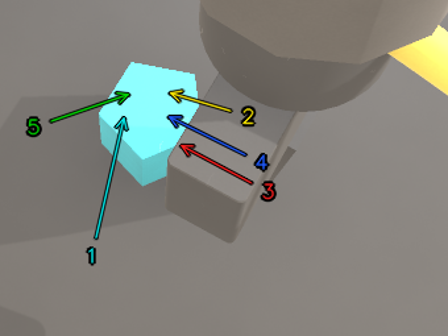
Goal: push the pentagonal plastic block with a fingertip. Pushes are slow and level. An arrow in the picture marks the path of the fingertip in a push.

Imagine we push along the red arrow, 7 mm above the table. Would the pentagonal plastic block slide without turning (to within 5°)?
Yes
